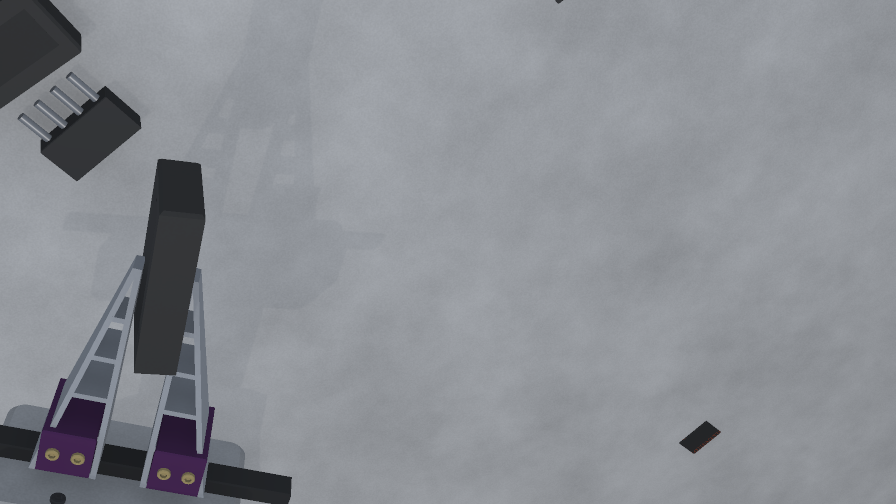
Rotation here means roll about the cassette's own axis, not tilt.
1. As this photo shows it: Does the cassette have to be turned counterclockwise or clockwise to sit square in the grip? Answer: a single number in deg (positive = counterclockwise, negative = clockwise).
-9
